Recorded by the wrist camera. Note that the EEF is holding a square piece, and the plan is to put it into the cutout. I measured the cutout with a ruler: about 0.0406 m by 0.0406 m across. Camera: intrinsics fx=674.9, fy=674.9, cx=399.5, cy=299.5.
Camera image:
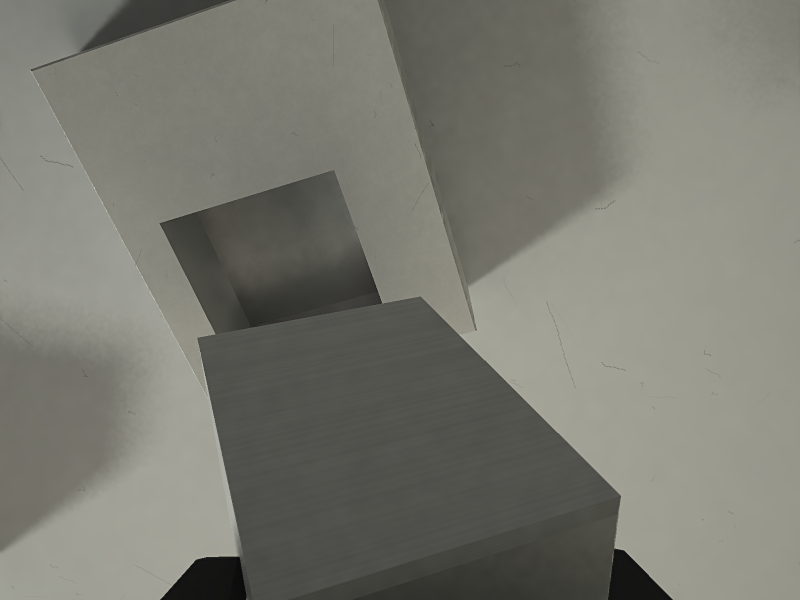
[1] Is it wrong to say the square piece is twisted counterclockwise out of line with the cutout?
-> Yes

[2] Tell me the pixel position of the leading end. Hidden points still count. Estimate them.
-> [322, 408]

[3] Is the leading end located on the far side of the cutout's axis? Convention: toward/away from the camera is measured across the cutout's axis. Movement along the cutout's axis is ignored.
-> Yes

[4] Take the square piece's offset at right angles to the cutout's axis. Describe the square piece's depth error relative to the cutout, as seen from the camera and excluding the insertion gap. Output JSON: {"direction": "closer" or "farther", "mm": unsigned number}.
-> {"direction": "farther", "mm": 6.2}

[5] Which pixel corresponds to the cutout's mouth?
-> [280, 278]

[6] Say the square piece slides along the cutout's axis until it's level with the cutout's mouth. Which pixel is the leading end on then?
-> [336, 315]

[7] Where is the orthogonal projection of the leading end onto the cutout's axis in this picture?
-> [250, 364]

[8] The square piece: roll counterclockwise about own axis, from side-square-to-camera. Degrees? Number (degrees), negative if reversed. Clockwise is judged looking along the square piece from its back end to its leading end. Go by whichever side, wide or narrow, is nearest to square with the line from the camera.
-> -17

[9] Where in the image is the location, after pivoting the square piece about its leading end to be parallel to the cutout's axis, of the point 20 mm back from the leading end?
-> [310, 483]

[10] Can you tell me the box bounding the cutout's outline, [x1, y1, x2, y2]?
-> [159, 169, 391, 370]

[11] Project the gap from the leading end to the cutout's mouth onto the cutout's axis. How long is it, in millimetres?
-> 36.0 mm

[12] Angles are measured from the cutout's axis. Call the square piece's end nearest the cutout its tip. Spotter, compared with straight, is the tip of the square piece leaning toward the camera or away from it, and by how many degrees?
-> Away from the camera, 10°

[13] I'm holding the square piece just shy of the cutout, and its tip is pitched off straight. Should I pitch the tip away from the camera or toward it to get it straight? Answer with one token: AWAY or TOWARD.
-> TOWARD
